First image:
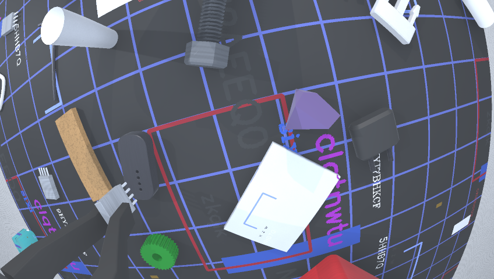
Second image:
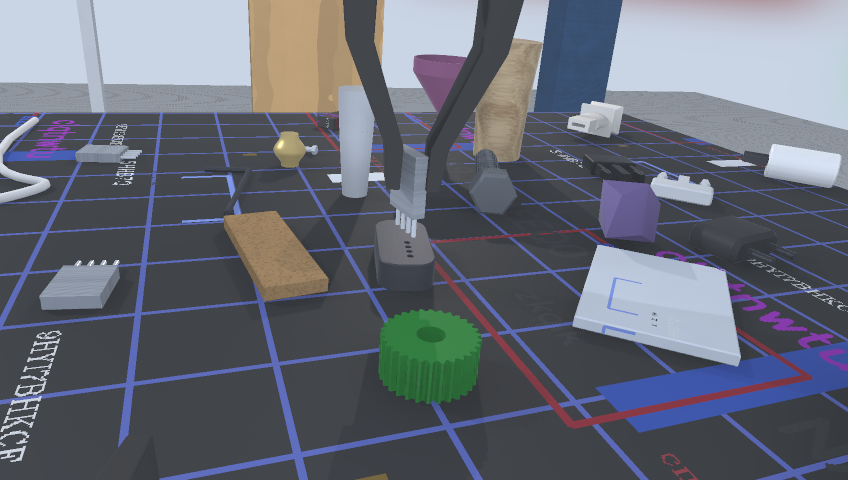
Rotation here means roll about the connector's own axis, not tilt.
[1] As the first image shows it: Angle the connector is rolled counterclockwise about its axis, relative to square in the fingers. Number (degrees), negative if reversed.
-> 22
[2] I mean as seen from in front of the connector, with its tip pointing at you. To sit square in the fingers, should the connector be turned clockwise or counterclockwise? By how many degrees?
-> 22 degrees counterclockwise
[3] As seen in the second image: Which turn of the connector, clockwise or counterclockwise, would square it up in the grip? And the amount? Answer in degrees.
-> 22 degrees clockwise
